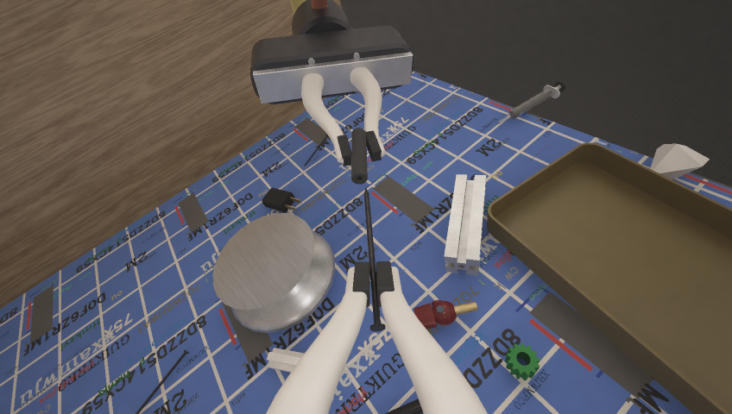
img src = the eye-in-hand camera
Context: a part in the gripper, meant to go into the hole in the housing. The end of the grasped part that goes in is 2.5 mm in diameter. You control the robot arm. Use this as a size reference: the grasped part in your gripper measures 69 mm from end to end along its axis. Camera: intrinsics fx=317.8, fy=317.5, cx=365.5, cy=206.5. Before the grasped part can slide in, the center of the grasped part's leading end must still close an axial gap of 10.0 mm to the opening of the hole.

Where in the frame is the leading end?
(365, 188)
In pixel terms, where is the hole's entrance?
(359, 178)
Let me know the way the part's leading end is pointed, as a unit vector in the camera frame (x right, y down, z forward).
[-0.06, -0.77, 0.63]
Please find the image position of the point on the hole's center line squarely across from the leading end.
(359, 192)
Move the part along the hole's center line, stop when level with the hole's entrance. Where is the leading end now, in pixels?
(365, 174)
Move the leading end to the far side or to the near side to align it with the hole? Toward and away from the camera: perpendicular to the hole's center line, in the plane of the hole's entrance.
far side
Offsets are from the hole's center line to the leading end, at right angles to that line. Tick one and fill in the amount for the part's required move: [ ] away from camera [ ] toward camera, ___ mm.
Away from camera, 3 mm
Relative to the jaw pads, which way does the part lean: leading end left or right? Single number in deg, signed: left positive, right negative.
+3
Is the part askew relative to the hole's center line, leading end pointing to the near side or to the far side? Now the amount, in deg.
near side, 2°
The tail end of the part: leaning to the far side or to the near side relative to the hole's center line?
far side
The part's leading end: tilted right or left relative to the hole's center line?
left
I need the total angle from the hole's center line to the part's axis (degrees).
3°
